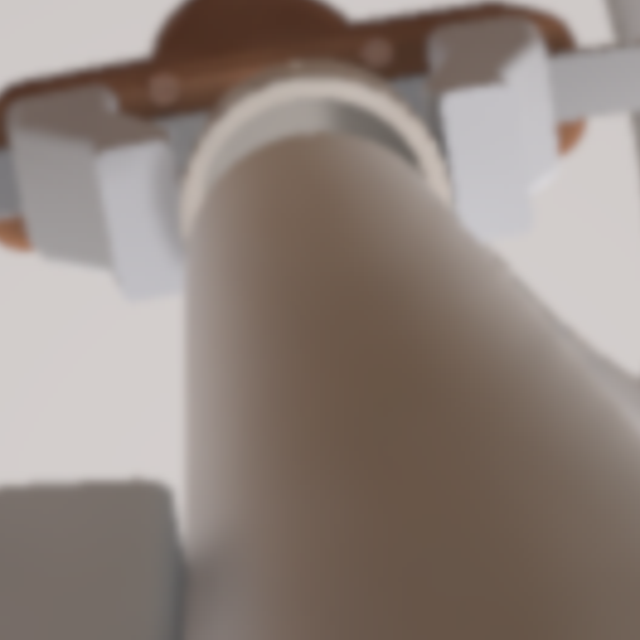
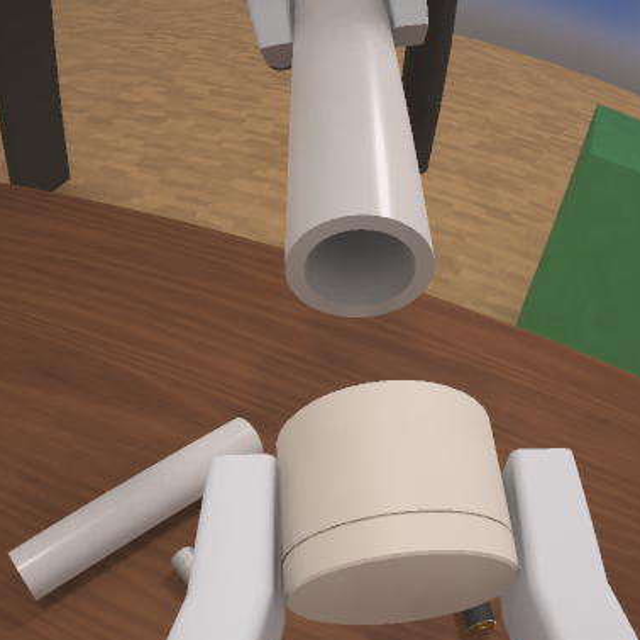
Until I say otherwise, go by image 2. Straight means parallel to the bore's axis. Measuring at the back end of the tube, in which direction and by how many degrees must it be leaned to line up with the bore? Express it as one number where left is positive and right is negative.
+3°
